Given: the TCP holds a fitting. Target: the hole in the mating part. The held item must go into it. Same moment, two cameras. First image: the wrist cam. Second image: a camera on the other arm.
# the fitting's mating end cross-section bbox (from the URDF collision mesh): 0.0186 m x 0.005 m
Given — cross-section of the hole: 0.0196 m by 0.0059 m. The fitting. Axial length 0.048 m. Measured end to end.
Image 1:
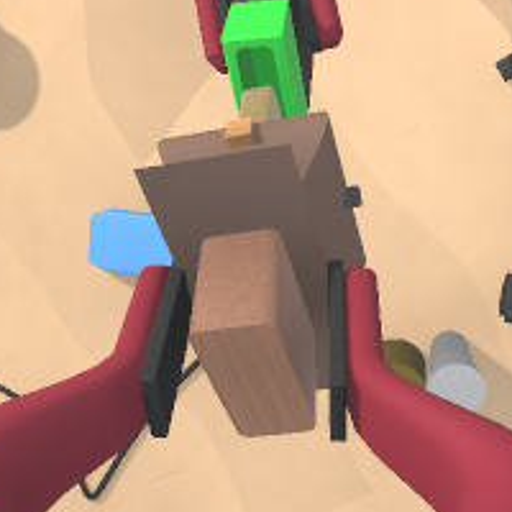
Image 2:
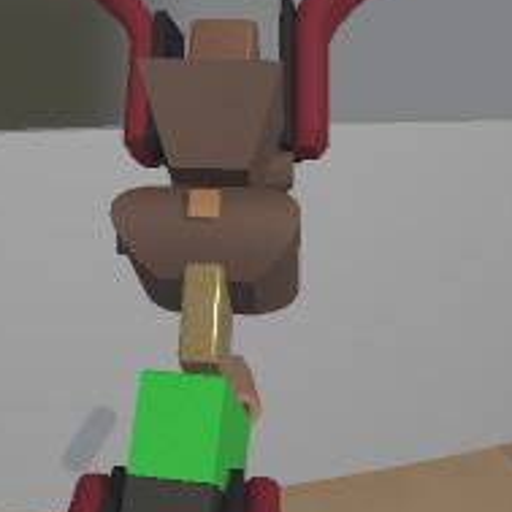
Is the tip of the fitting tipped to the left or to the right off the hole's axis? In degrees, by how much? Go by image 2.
Right, 3.1°
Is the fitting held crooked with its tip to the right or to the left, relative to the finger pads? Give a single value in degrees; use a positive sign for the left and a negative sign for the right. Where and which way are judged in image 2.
-0.9
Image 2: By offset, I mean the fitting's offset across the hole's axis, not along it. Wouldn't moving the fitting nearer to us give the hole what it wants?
Yes
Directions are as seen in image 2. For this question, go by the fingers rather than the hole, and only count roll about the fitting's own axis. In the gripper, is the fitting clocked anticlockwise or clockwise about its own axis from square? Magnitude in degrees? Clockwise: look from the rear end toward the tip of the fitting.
Anticlockwise, 11.2°
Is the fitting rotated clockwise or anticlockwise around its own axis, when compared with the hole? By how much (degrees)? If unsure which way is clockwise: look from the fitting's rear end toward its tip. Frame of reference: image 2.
Anticlockwise, 4.4°
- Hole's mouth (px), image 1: (264, 100)
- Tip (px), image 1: (271, 134)
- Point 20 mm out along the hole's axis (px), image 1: (249, 182)
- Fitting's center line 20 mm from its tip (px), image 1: (265, 219)
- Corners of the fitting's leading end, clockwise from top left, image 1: (242, 90), (272, 85), (299, 175), (271, 179)
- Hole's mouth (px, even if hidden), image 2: (201, 395)
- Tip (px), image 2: (204, 378)
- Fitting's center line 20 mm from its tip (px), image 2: (215, 234)
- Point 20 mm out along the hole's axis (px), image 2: (220, 244)
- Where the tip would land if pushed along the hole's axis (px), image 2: (201, 402)
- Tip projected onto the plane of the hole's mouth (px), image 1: (273, 122)
